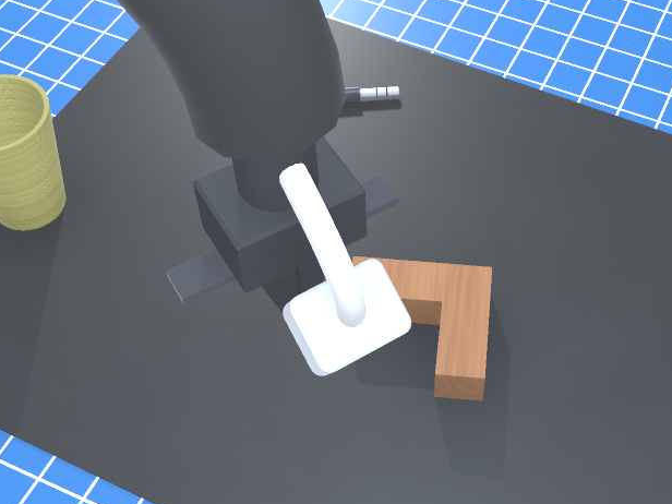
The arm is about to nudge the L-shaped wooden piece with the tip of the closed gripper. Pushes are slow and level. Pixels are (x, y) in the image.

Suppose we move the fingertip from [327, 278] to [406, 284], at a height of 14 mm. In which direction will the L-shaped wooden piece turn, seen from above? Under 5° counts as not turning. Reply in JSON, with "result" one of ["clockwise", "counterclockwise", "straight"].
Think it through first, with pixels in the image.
In the image, it goes mostly right.
The center of mass is at [435, 313].
The push's line passes above the center of mass.
Pushing right, above the center of mass, turns it clockwise.
Answer: {"result": "clockwise"}
